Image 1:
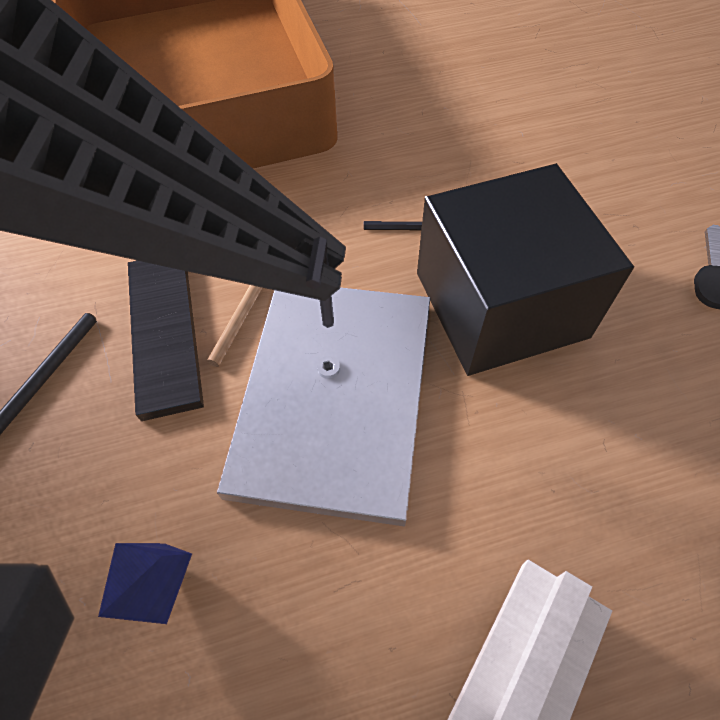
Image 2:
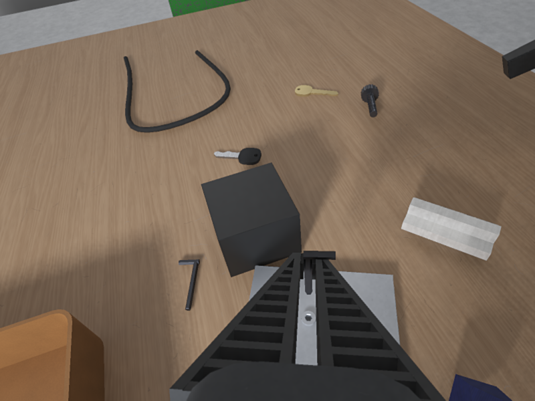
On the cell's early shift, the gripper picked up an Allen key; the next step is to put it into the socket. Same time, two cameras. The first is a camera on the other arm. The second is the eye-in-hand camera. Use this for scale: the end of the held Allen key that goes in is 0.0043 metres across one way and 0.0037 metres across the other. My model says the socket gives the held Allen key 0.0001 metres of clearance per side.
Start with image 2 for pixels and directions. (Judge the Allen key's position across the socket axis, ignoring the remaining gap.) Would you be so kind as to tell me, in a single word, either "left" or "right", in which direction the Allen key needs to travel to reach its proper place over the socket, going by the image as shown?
left

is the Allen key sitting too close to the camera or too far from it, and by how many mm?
too far from the camera, 2.2 mm

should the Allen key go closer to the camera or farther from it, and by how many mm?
closer to the camera, 2.2 mm

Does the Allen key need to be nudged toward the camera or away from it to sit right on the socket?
Toward it
